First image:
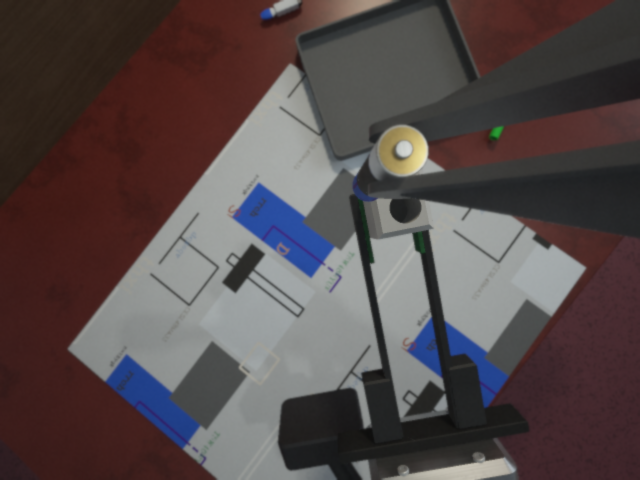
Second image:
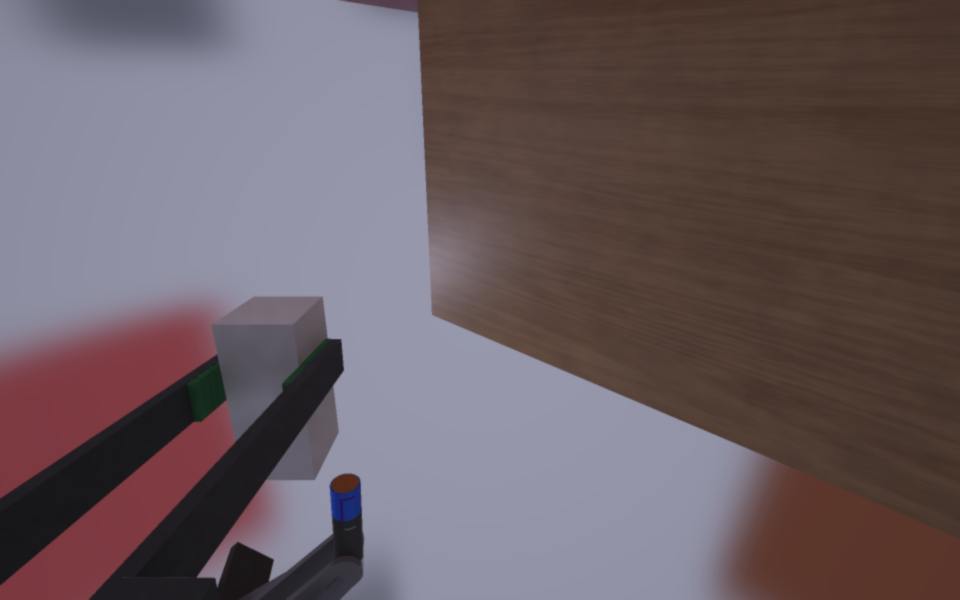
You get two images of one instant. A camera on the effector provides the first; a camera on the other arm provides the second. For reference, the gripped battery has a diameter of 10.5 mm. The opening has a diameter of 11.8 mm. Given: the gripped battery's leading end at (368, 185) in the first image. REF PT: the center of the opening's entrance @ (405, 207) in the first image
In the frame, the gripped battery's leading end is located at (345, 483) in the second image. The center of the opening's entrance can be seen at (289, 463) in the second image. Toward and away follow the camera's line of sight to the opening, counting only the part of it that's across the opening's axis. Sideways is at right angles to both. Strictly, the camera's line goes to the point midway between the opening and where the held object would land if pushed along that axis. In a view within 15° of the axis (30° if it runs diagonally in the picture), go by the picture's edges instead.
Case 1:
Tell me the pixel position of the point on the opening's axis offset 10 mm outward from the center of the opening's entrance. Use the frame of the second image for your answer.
(293, 488)

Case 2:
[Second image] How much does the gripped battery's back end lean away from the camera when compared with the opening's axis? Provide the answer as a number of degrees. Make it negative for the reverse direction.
2

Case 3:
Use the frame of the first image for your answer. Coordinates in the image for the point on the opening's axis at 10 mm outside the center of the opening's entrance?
(411, 205)

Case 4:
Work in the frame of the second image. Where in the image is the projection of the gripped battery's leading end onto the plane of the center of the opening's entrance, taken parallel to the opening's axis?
(340, 445)

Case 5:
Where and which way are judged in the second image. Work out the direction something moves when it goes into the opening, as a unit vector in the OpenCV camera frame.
[0.00, -0.95, -0.32]

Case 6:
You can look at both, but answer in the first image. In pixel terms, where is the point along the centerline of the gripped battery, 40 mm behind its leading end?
(397, 155)

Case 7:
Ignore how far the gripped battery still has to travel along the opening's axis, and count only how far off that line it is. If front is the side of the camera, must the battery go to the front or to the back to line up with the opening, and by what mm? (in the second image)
To the front, 3 mm.

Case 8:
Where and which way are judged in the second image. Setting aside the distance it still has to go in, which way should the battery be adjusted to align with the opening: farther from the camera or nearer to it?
Nearer

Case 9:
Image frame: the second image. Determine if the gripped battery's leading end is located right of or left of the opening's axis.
right

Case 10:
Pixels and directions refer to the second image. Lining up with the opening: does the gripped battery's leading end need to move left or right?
left

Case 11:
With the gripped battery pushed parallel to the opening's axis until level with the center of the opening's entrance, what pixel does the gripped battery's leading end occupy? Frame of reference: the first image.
(363, 191)

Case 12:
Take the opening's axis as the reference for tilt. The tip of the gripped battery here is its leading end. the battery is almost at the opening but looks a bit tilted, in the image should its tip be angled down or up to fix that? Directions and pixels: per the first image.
its tip should be angled up.

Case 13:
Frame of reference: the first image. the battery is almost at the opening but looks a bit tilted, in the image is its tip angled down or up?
its tip is angled down.
